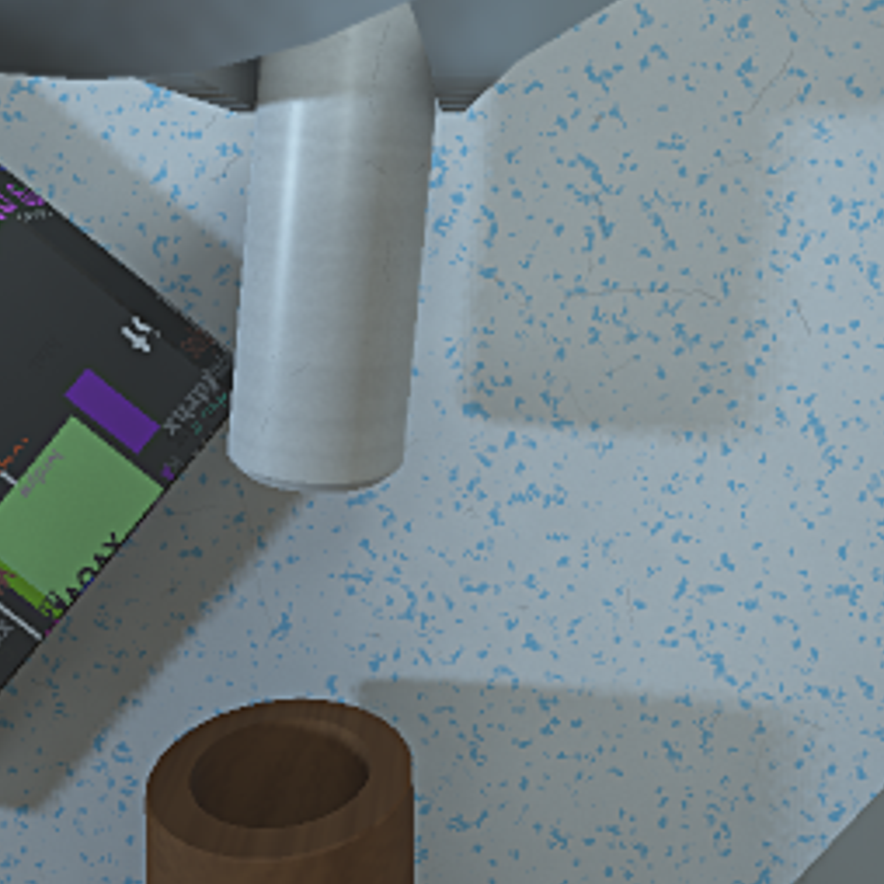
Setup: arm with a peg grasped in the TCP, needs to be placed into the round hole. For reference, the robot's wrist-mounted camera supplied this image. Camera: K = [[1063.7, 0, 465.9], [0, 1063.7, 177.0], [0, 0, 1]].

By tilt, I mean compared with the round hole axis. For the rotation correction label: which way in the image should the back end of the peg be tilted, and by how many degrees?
Left, 5°
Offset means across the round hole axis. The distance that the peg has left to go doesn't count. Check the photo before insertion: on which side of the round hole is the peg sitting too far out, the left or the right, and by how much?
The right, 5 mm
